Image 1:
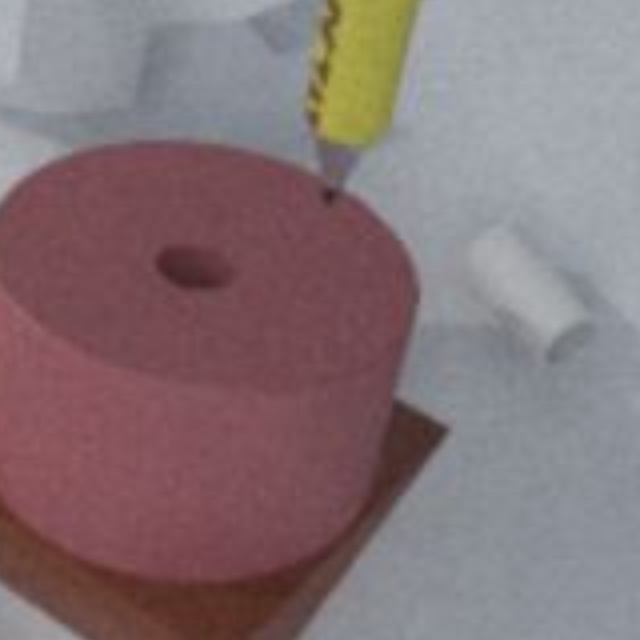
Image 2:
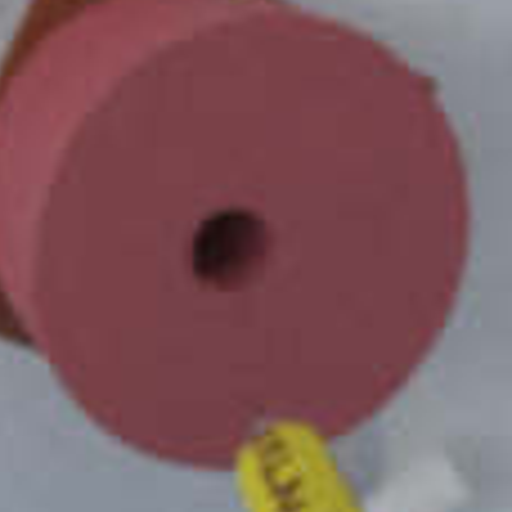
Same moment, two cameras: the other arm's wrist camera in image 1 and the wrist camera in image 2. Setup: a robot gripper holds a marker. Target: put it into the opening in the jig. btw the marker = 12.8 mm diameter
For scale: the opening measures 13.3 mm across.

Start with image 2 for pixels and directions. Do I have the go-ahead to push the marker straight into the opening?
Not yet. Tilt the marker's rear end 10 deg to the right, pivoting on its leading end. Shift the marker 0.6 mm to the right and 19.0 mm toward the top of the picture. Then guide it straight in.

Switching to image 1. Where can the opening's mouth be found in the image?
[195, 266]

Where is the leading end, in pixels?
[328, 202]

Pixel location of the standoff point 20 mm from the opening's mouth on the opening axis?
[212, 163]

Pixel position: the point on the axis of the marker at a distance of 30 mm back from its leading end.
[361, 48]

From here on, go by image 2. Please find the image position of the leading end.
[260, 414]

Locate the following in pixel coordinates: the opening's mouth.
[231, 250]

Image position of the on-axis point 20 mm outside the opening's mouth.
[280, 293]

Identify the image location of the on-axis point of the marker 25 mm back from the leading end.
[295, 492]

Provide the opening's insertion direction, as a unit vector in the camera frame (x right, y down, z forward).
[-0.13, -0.31, 0.94]

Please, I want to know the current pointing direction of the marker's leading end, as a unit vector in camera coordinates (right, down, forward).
[0.04, -0.31, 0.95]

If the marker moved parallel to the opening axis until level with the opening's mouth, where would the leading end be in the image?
[219, 368]

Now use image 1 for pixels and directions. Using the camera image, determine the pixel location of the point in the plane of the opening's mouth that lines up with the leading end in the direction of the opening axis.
[308, 293]
